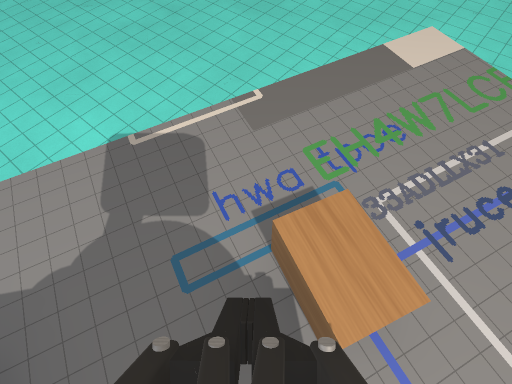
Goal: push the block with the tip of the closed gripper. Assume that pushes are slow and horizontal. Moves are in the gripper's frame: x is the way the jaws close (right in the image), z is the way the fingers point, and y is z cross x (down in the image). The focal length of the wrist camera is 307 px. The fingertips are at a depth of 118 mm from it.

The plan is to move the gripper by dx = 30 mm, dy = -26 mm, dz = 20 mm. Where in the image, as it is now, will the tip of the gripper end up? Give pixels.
(319, 236)

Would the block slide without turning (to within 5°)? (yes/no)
no
